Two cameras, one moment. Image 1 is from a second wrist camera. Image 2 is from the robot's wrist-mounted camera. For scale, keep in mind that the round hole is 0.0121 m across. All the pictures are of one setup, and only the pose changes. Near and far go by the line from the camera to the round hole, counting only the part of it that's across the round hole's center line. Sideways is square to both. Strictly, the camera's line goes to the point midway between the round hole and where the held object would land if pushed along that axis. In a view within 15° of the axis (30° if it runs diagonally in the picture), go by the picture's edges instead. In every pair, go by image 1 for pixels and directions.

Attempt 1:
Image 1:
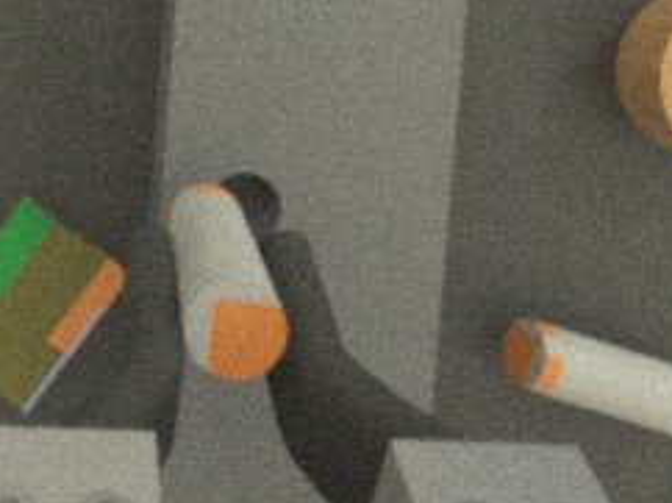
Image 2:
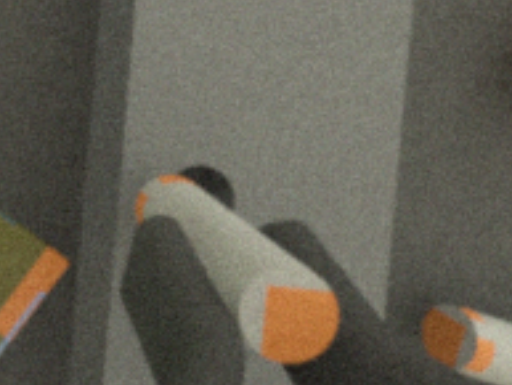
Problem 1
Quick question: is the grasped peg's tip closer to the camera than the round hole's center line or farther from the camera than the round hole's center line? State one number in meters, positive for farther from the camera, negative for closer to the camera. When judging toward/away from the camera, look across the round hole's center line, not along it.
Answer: -0.003
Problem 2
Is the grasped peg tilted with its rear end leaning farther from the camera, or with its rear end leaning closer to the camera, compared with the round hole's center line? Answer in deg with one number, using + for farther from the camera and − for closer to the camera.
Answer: -1
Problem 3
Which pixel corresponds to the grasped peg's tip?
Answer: [205, 219]
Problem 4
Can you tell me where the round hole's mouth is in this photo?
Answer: [244, 209]
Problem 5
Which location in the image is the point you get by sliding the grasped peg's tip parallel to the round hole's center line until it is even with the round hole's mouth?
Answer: [200, 209]

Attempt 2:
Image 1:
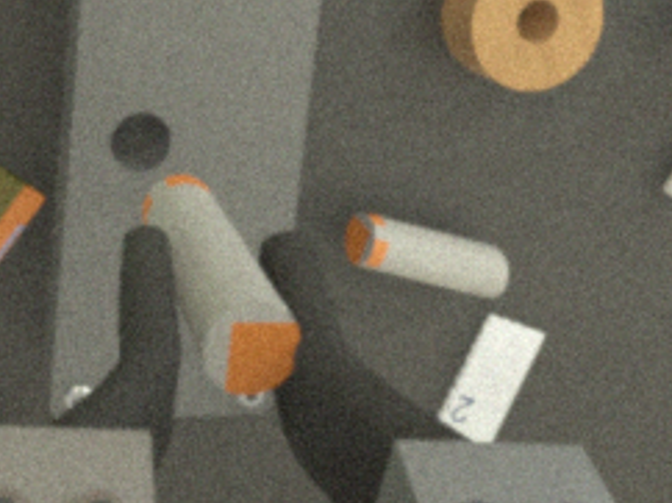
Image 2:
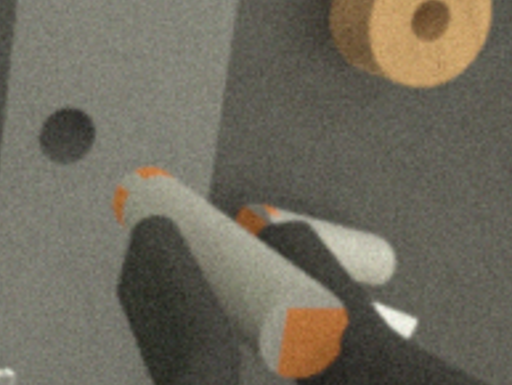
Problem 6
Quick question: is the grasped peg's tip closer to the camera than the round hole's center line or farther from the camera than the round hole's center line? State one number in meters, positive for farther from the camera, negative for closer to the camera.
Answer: 0.000
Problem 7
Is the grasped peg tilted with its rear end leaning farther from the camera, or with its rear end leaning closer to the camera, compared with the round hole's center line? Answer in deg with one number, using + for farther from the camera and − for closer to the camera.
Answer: 0
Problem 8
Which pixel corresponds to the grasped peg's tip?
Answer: [178, 209]
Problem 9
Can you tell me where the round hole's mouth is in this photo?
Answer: [140, 142]
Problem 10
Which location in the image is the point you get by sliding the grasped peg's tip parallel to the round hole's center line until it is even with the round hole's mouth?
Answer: [141, 141]

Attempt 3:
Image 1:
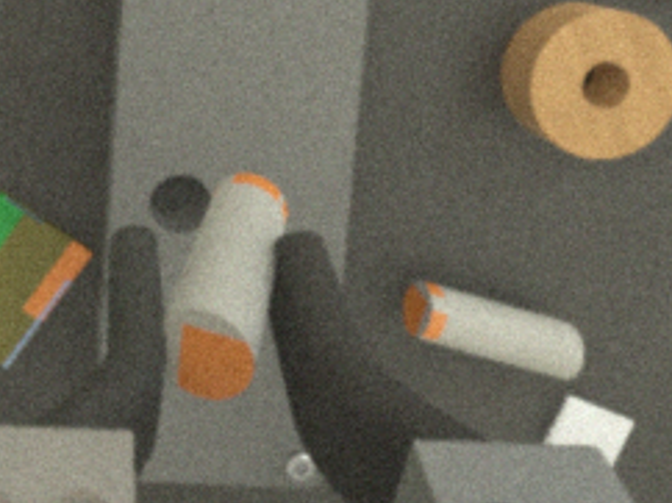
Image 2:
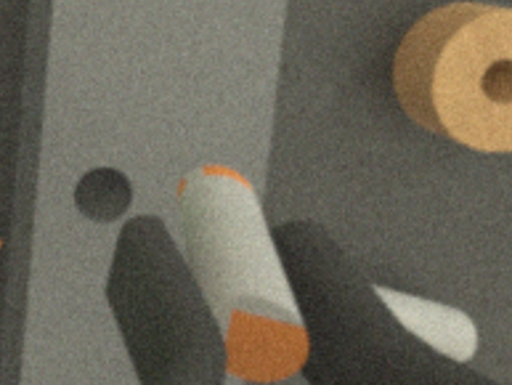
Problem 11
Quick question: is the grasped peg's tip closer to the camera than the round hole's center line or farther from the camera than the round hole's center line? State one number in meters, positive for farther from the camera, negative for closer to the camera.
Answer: -0.009
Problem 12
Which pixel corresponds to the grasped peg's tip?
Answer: [249, 207]
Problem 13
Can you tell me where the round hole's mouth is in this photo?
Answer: [180, 204]
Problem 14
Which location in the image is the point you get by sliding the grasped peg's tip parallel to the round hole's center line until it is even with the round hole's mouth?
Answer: [214, 143]

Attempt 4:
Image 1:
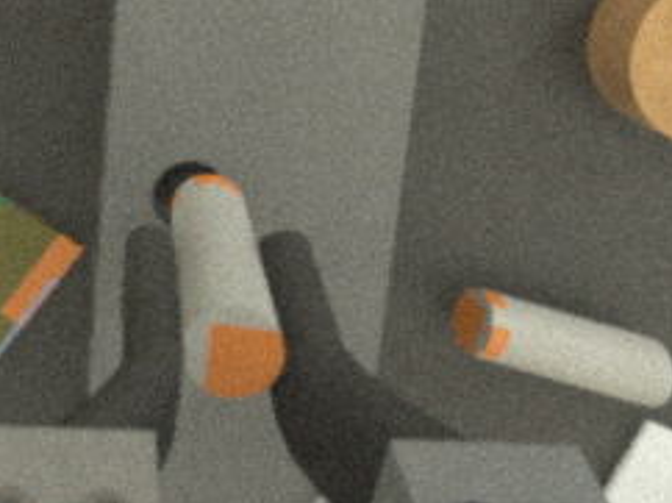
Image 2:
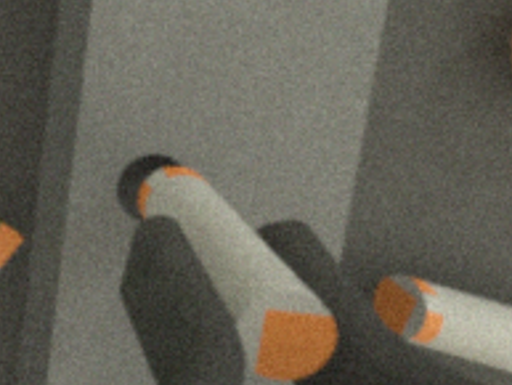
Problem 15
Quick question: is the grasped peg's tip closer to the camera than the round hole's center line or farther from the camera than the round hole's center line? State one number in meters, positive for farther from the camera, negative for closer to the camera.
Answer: 0.002
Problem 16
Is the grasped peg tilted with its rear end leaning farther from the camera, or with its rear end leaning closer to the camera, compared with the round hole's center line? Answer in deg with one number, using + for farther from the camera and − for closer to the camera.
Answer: -1
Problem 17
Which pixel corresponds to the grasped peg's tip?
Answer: [208, 208]
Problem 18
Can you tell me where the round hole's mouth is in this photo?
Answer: [189, 197]
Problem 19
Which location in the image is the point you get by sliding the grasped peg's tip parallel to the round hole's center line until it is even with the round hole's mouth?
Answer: [206, 202]

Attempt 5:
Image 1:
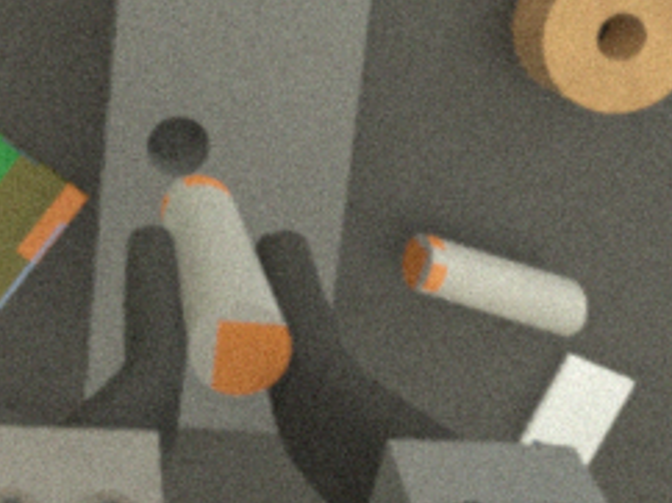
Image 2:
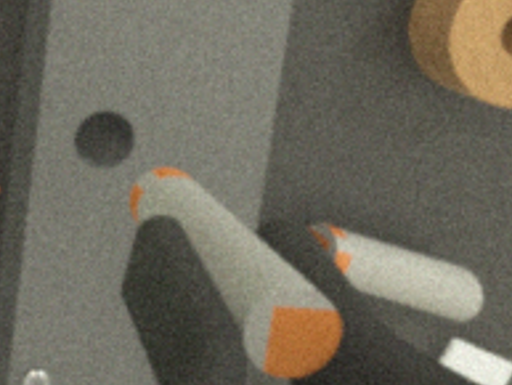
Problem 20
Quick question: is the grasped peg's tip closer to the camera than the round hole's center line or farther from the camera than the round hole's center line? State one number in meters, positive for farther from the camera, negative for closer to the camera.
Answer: 0.000
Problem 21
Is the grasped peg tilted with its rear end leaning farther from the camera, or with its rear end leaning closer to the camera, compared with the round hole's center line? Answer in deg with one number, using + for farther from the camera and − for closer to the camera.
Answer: 0
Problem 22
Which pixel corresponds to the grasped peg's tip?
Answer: [197, 210]
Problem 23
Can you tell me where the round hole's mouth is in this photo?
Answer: [178, 146]
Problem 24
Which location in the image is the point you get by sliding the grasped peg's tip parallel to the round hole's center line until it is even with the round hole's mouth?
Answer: [178, 146]
